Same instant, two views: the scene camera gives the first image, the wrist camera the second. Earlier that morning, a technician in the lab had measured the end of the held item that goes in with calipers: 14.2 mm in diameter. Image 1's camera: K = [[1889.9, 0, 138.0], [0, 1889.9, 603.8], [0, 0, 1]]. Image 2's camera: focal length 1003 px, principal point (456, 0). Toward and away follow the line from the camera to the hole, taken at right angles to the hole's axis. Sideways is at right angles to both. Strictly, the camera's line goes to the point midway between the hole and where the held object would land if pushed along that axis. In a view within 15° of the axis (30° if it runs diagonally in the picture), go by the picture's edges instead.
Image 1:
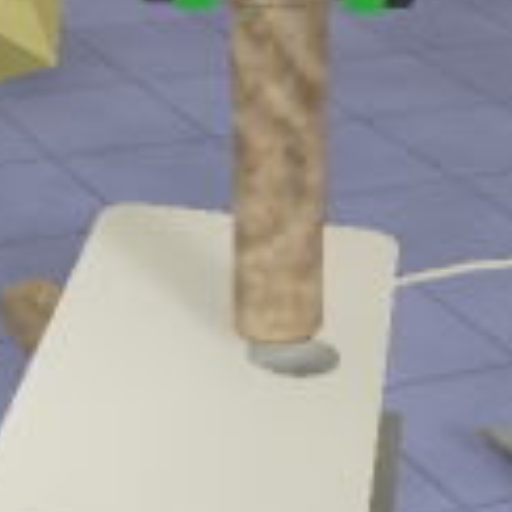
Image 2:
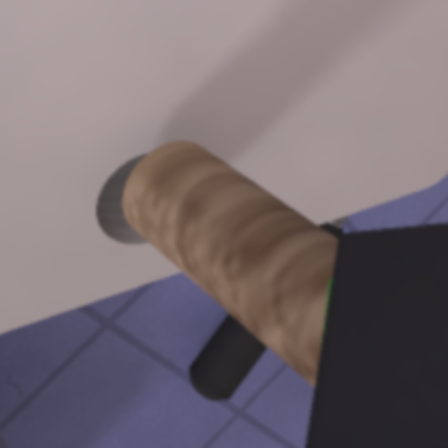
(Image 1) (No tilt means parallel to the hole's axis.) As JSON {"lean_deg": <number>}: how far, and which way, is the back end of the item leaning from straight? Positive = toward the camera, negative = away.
{"lean_deg": -7}
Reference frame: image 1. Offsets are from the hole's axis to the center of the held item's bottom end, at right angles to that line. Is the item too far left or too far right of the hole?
left
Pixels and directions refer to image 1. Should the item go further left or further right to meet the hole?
right
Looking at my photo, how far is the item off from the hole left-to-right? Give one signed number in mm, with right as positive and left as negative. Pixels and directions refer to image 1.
-3 mm
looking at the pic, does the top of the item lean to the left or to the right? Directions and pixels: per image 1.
left
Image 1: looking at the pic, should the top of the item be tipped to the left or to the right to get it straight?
right
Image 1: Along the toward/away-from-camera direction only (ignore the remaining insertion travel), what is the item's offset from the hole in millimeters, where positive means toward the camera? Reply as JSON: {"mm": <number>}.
{"mm": -2}
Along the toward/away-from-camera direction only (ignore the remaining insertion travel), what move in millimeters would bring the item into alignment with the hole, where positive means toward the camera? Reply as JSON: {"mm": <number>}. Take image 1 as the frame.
{"mm": 2}
